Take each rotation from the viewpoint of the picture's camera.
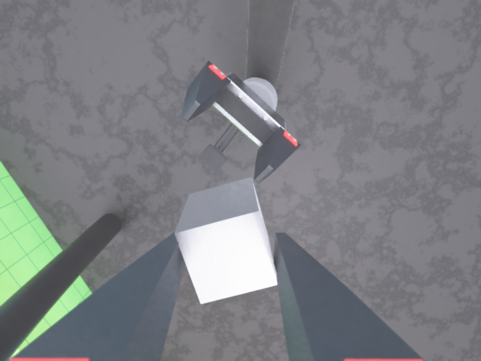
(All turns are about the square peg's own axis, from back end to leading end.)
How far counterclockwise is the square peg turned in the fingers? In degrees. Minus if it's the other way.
15.7
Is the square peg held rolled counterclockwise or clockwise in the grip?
Counterclockwise
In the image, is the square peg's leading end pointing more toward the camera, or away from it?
Away
